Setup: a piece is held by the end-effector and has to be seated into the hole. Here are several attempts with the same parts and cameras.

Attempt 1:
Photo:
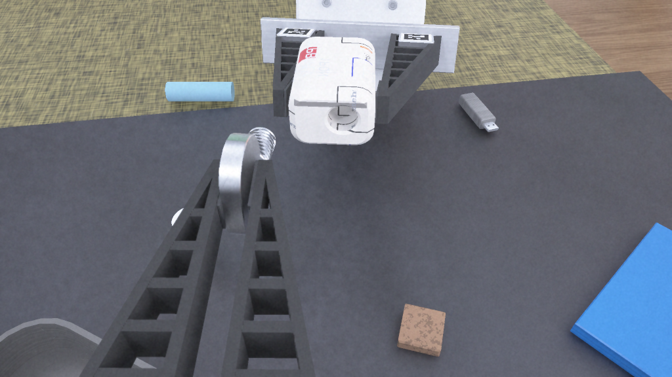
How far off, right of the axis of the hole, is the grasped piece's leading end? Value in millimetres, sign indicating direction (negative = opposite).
-27
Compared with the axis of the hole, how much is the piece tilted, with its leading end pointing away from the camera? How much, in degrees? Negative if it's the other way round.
3.0
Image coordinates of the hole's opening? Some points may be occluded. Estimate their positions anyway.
(342, 120)
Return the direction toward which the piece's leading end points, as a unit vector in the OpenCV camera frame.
[0.12, -0.64, 0.76]

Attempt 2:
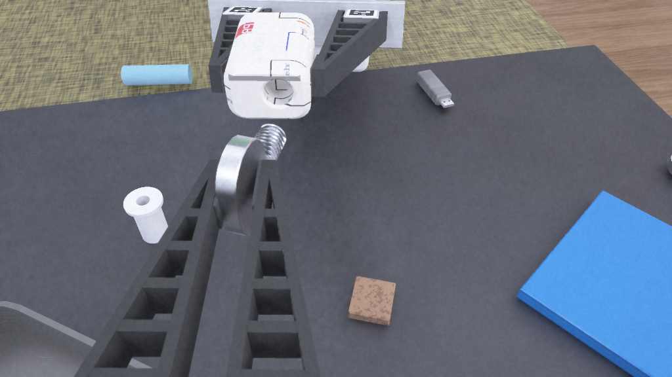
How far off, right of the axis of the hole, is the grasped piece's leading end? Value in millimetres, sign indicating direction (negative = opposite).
0
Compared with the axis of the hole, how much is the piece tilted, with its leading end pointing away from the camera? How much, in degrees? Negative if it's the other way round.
-4.3
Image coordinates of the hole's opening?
(278, 94)
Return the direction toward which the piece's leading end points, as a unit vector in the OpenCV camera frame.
[0.27, -0.70, 0.66]

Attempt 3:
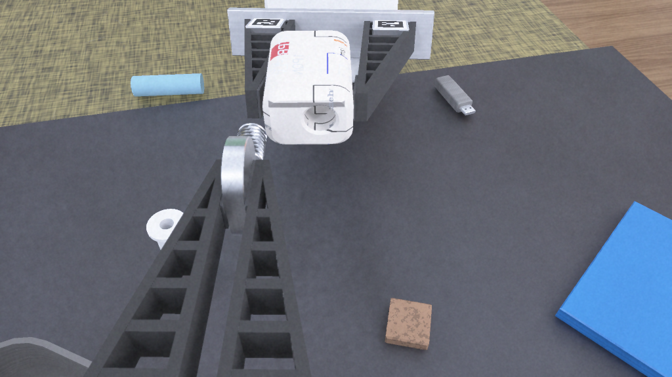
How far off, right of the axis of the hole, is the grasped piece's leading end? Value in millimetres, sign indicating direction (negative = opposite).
-22
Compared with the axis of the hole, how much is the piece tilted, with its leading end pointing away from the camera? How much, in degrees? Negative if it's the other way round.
0.2
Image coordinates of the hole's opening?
(320, 120)
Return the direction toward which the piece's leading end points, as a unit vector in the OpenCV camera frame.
[0.01, -0.72, 0.69]

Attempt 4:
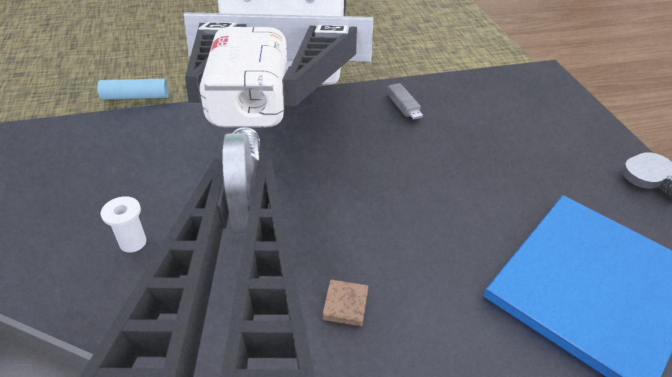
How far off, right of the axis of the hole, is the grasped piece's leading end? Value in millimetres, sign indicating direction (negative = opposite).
0
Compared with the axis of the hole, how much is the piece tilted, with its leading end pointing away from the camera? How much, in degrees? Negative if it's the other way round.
4.4
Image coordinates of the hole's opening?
(252, 103)
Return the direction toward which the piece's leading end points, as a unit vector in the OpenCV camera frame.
[-0.09, -0.64, 0.77]

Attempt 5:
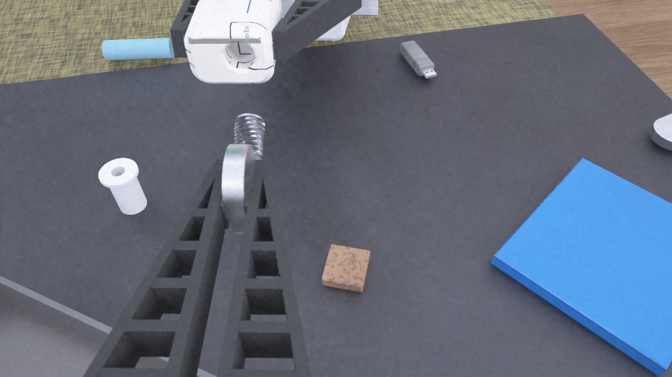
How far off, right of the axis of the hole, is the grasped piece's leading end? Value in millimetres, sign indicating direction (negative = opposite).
8
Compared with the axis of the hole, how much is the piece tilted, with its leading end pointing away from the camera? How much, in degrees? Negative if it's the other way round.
-16.3
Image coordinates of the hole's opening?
(239, 57)
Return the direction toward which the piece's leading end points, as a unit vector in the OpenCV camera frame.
[0.01, -0.90, 0.44]
